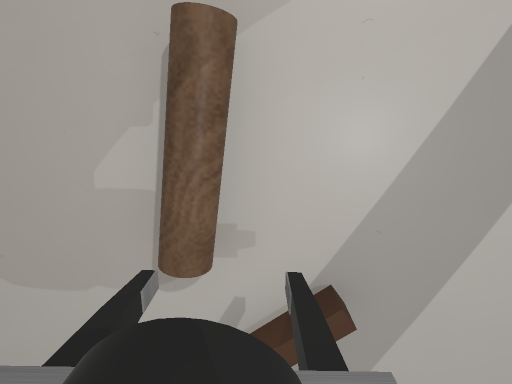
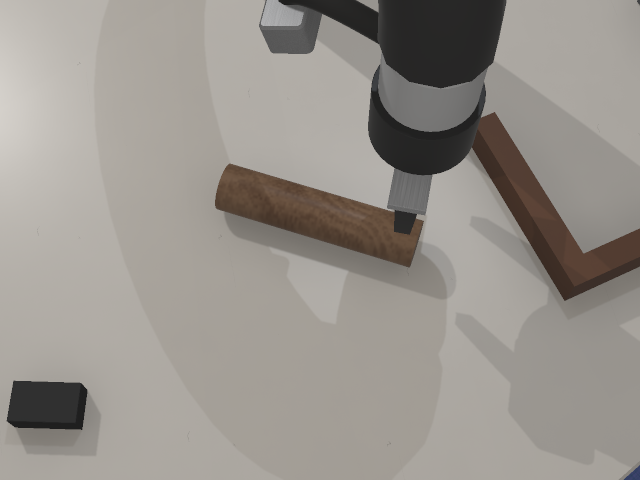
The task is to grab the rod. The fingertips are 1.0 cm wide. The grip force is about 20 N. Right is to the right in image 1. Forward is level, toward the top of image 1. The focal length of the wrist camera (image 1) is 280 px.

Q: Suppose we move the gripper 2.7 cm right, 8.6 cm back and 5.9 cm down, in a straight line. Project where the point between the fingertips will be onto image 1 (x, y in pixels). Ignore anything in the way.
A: (270, 337)

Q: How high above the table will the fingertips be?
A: -0.6 cm

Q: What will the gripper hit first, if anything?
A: The L-shaped part

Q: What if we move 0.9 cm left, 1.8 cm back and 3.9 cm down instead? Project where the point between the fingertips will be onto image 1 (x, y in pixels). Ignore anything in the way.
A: (216, 271)

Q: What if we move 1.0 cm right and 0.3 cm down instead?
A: (243, 276)

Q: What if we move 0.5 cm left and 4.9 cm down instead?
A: (223, 239)
